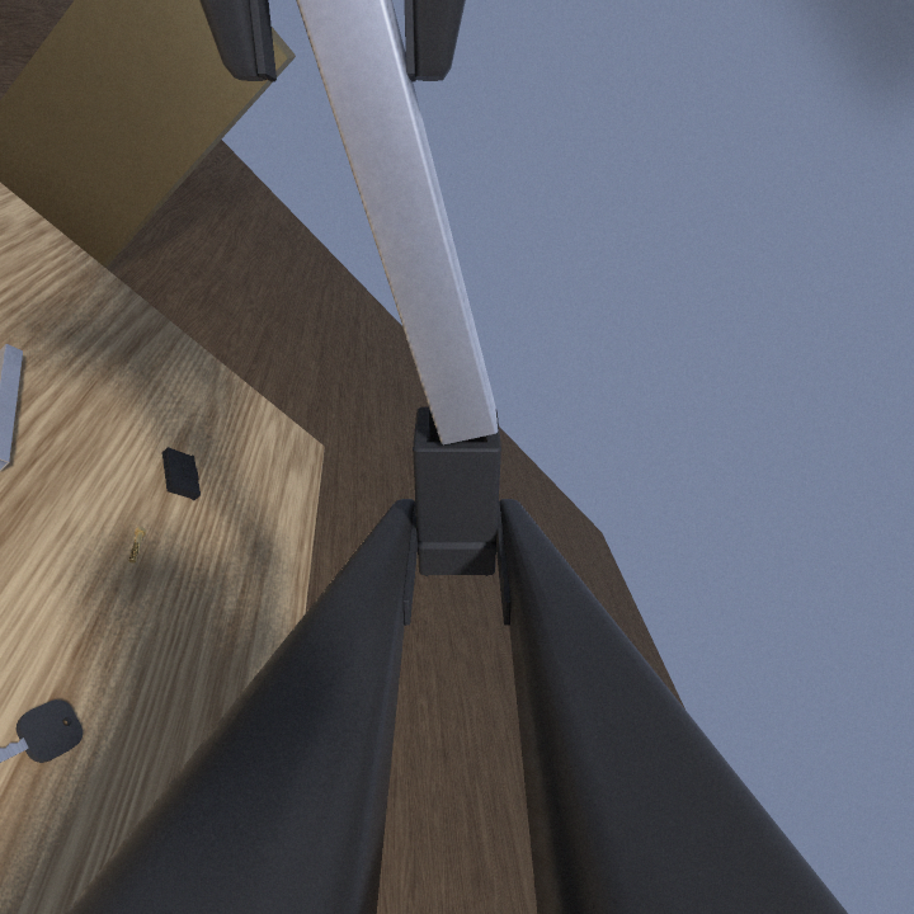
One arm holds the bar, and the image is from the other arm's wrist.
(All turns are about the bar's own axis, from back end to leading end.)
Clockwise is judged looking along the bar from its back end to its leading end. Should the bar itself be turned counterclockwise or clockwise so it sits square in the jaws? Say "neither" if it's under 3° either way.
neither
